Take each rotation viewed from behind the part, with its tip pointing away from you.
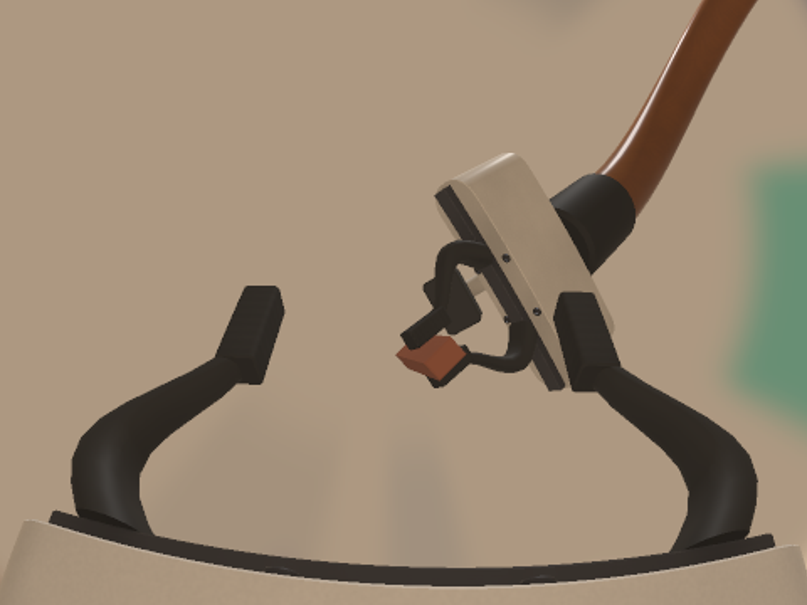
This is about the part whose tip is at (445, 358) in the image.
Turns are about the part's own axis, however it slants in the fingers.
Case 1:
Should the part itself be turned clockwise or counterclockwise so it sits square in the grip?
counterclockwise
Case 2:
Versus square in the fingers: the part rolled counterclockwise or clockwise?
clockwise
